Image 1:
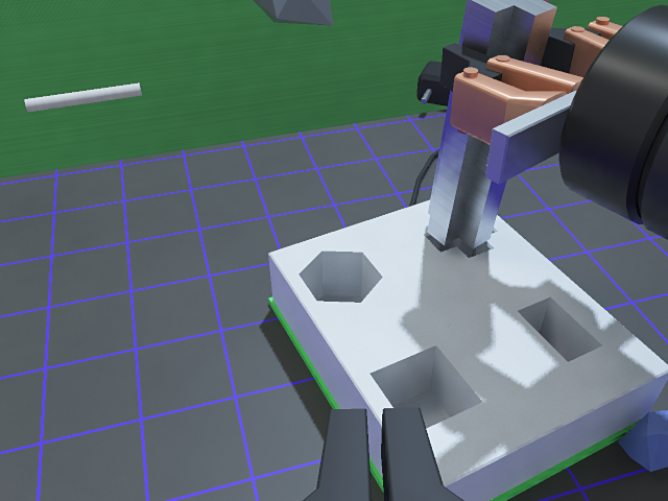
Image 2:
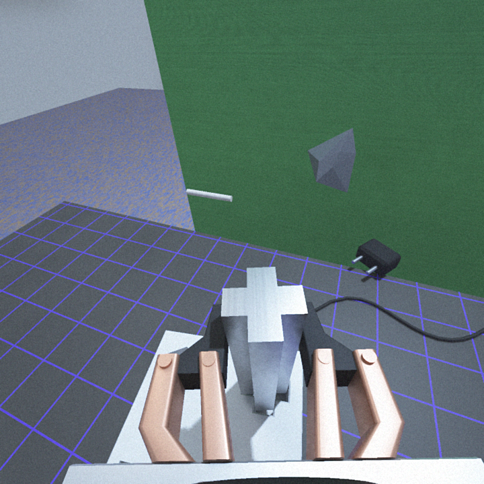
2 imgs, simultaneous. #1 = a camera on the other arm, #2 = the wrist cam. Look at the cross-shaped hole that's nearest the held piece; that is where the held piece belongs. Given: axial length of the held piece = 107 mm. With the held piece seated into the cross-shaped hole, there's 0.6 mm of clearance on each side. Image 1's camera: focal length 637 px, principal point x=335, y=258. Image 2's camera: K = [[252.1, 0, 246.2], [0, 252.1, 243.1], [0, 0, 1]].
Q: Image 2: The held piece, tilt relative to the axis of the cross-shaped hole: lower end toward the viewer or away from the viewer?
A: away
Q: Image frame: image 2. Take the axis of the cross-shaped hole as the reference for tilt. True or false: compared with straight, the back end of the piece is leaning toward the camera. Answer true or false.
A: true
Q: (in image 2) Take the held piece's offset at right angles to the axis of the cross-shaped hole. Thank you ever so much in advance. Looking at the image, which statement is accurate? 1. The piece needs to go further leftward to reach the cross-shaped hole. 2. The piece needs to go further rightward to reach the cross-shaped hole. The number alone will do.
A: 2
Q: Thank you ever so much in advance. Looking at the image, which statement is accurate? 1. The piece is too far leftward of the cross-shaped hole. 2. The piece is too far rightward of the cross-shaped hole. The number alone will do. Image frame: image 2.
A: 1
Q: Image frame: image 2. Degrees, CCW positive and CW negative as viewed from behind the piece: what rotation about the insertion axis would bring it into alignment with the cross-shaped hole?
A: -11°
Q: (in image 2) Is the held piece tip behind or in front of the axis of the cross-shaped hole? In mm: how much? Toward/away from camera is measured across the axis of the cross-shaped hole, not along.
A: behind, 0.2 mm
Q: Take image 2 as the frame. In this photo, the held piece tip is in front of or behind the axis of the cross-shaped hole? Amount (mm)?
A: behind, 0.2 mm
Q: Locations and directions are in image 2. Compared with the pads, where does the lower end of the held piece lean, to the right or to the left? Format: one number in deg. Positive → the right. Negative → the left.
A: 1
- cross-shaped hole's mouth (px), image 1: x=460, y=232
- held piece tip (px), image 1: x=458, y=225
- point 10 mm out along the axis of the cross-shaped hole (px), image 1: x=463, y=216
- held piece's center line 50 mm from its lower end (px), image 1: x=479, y=135
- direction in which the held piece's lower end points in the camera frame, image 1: [-0.03, 0.69, 0.72]
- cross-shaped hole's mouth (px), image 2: x=266, y=387
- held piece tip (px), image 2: x=263, y=384
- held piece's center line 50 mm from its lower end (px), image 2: x=263, y=357
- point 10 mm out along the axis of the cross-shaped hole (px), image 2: x=266, y=381
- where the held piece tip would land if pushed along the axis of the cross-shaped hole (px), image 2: x=263, y=386
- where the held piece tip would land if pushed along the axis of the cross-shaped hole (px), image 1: x=457, y=234
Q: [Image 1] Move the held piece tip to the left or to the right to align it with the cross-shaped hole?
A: right
